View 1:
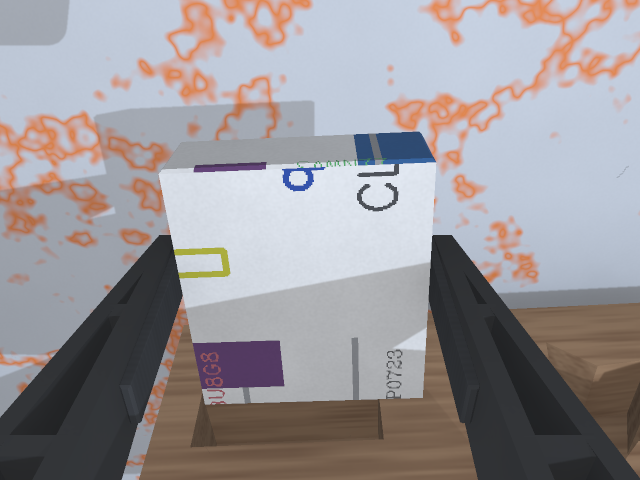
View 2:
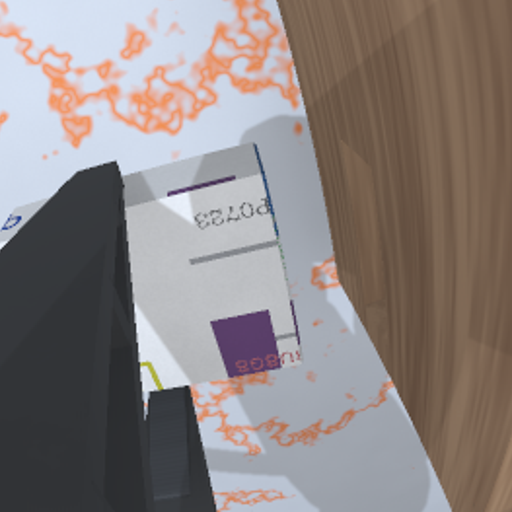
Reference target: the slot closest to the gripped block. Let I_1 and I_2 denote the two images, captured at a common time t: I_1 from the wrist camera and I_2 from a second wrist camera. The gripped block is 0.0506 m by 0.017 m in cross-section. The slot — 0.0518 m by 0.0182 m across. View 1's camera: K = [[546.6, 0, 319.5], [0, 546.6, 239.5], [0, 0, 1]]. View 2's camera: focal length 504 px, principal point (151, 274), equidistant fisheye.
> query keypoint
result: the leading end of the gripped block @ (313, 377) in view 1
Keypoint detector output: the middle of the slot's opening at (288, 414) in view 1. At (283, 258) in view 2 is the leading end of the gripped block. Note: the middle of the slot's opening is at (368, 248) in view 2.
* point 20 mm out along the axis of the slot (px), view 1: (280, 365)
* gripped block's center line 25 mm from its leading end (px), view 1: (308, 293)
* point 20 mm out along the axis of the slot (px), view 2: (293, 271)
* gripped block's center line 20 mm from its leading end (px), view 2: (197, 277)
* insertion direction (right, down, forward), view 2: [0.94, -0.29, -0.17]
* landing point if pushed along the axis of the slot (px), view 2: (375, 230)
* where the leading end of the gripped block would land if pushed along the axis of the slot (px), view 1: (319, 433)
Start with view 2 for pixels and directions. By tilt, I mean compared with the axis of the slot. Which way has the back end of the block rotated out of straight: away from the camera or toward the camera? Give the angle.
Away from the camera, 5°
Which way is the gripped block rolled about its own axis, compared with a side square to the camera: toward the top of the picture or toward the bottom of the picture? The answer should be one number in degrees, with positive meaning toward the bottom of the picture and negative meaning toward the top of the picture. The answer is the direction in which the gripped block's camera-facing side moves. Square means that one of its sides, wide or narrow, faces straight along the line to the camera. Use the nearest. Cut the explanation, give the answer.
34
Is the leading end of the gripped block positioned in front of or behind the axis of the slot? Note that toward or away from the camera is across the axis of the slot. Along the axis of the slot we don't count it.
in front
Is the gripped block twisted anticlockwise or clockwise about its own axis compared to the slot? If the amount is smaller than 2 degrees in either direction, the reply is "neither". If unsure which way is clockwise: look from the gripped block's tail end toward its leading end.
neither
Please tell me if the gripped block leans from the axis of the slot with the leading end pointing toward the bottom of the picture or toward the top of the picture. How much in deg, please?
5 degrees down
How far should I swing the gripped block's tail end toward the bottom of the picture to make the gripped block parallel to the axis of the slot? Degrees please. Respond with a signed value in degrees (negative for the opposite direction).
5
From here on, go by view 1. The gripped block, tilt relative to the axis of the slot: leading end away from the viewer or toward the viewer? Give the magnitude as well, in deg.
6 degrees toward
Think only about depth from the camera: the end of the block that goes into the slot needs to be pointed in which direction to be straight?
Away from the camera
